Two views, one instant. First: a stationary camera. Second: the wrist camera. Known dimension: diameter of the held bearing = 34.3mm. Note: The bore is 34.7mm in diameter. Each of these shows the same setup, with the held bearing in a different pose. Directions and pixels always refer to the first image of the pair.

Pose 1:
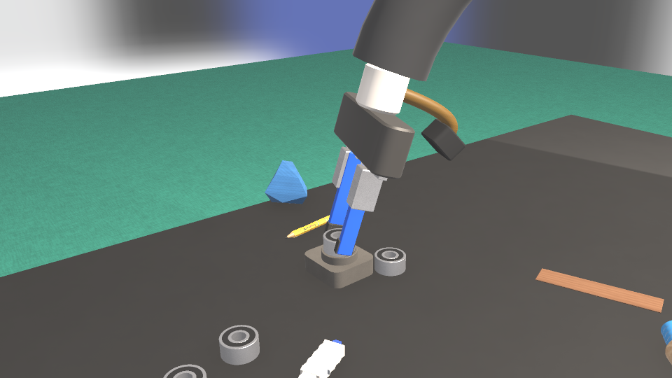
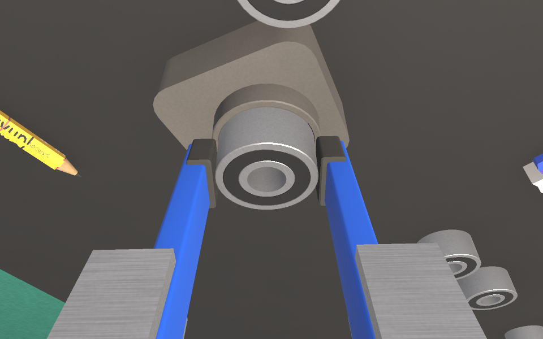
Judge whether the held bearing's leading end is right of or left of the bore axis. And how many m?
0.0000 m

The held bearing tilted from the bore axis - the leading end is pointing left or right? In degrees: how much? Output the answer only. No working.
0°

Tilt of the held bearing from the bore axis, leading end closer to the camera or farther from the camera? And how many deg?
0°

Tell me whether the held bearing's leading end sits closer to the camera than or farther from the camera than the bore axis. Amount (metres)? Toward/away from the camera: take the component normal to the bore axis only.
0.0000 m
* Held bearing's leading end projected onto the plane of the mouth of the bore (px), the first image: (339, 249)
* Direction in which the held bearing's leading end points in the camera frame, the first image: [0.02, 0.92, 0.38]

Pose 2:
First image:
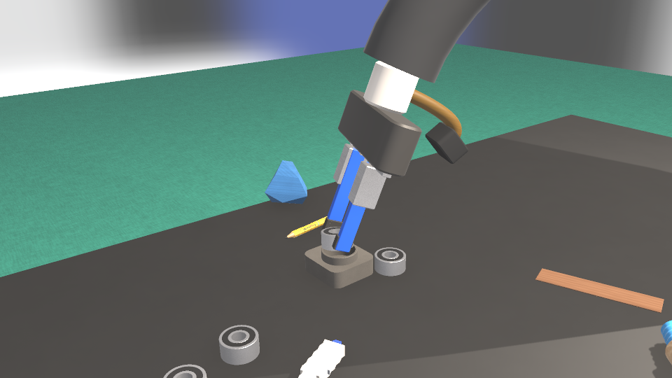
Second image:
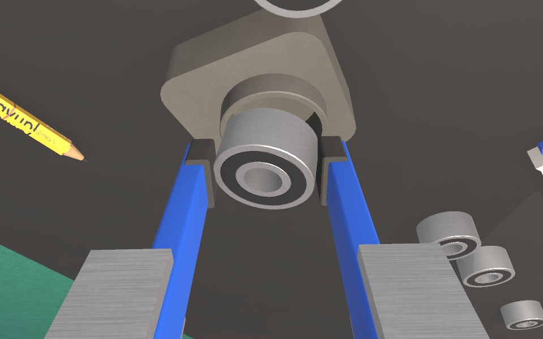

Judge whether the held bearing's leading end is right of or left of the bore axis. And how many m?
0.0020 m left

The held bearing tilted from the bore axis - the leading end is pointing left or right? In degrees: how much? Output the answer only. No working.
1° right

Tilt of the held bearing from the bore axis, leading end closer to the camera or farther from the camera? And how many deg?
10° closer

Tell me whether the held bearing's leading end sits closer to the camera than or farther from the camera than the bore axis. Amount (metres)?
0.0007 m farther
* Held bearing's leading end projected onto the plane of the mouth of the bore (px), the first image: (337, 248)
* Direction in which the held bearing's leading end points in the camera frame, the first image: [0.03, 0.98, 0.21]

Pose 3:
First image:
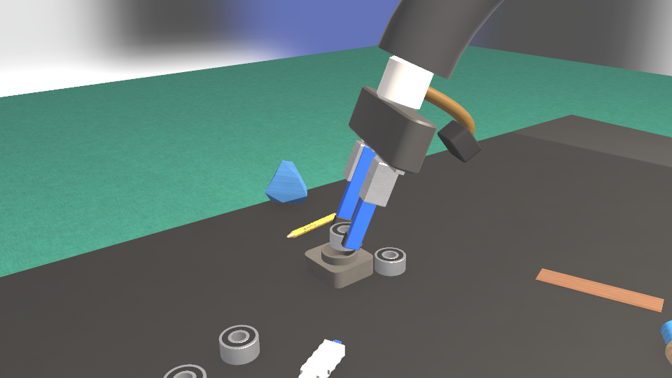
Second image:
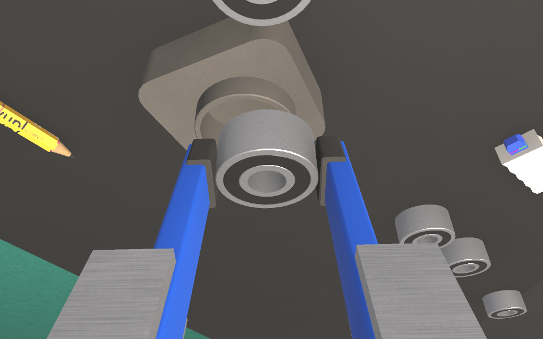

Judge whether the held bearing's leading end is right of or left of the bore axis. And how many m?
0.0072 m right

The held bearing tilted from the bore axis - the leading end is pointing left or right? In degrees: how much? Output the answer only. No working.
0°

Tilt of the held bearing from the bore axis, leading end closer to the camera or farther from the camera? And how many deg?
1° farther

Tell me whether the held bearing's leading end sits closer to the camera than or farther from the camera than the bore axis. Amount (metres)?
0.0061 m closer
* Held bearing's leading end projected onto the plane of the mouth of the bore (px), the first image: (346, 251)
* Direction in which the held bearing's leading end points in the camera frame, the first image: [0.01, 0.92, 0.39]
